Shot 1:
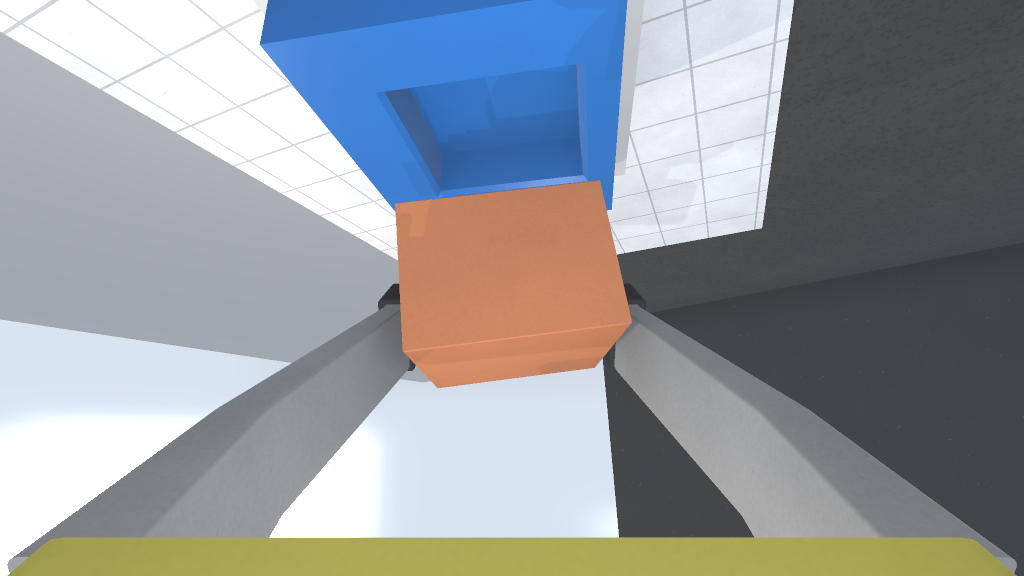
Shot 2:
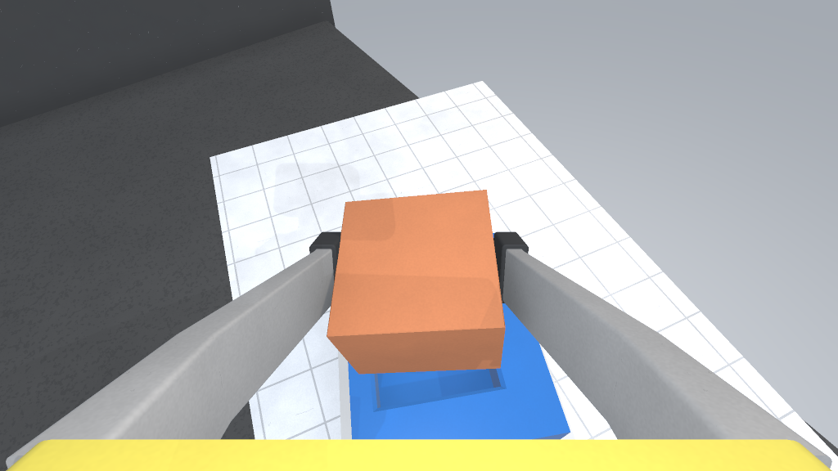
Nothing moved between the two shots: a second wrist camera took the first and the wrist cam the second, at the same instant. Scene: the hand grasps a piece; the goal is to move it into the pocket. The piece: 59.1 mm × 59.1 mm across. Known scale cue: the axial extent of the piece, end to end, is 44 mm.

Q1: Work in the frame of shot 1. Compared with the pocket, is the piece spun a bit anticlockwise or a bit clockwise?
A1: clockwise
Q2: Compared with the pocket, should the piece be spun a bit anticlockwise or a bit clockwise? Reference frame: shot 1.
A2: anticlockwise
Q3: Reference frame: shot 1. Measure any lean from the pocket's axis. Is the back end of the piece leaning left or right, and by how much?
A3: Right, 6°
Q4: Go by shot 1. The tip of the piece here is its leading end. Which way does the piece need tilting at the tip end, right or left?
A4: Right
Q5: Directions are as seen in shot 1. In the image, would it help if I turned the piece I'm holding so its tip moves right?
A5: Yes
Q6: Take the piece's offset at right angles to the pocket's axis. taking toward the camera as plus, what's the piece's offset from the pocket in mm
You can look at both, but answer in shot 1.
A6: +1.7 mm
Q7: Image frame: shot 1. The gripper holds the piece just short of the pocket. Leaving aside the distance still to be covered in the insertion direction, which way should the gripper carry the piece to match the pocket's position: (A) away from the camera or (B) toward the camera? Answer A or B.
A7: A
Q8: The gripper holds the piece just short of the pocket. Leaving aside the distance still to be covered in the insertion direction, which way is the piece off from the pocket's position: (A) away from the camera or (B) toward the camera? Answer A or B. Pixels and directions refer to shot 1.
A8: B
